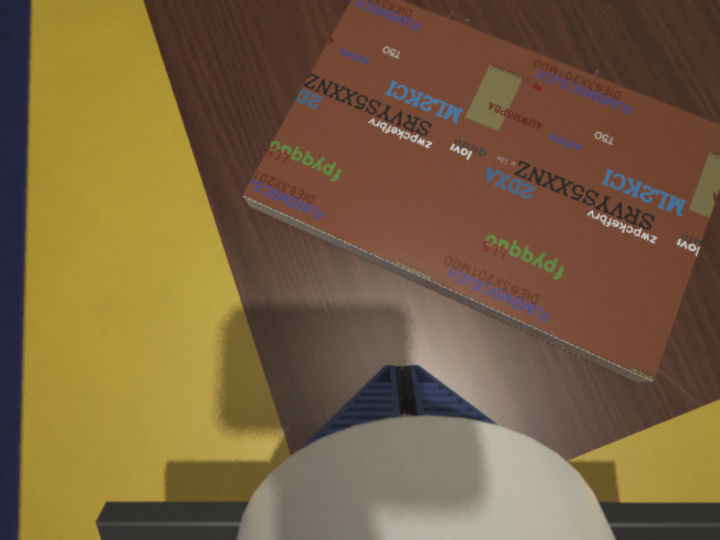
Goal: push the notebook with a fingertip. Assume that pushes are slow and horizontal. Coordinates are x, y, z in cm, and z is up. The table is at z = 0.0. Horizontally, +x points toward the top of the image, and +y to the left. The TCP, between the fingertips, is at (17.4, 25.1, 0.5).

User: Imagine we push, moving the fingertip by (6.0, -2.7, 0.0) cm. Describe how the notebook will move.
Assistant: It slides along with almost no turn.

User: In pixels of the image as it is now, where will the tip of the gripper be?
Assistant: (479, 188)

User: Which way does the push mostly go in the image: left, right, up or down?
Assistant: up

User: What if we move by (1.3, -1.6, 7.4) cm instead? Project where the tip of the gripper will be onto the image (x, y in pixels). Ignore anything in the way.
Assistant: (513, 276)
